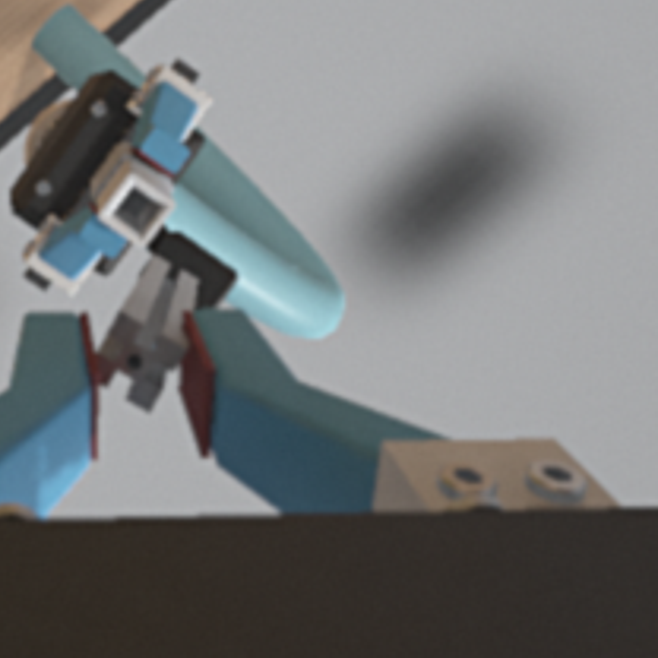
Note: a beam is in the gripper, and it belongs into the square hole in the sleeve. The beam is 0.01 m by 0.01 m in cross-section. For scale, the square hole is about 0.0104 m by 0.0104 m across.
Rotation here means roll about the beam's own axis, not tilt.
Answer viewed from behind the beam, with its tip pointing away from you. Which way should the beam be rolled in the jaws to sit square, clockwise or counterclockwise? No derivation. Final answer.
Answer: Counterclockwise
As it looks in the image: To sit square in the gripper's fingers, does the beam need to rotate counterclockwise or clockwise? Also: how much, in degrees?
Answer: Counterclockwise, 29°
